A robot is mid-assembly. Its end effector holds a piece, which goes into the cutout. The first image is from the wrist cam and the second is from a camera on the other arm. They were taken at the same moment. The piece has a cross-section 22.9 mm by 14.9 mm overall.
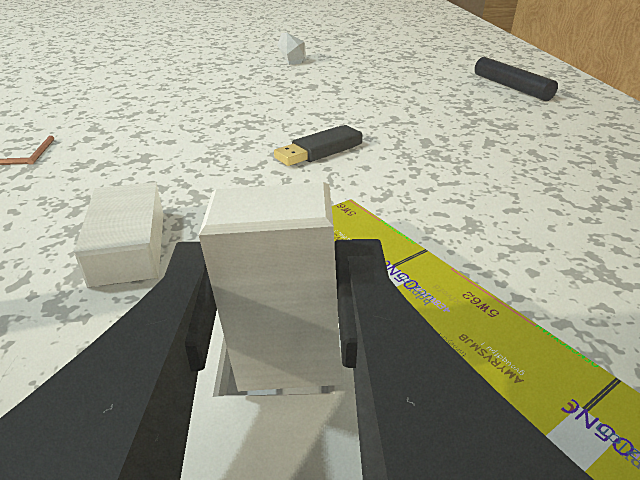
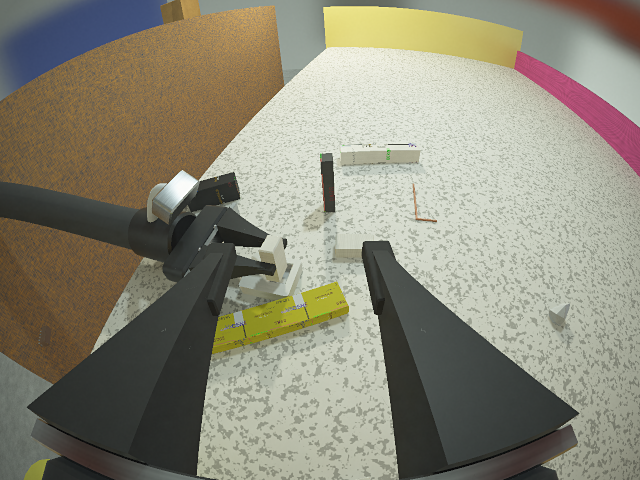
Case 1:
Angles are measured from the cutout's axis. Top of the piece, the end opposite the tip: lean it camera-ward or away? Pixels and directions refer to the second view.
Camera-ward
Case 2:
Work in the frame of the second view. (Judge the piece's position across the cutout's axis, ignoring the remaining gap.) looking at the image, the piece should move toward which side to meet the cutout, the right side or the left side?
the right side
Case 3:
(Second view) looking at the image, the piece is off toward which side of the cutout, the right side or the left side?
the left side
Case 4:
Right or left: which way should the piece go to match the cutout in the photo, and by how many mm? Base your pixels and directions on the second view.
Right, 4.3 mm
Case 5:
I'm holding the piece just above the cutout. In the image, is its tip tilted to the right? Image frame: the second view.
No
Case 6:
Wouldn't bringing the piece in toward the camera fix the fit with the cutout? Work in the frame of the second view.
No
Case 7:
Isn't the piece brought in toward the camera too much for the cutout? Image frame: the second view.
Yes
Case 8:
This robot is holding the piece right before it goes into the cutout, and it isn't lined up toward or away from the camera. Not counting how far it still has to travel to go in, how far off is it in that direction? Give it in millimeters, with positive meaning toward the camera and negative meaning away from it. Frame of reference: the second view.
+1.6 mm
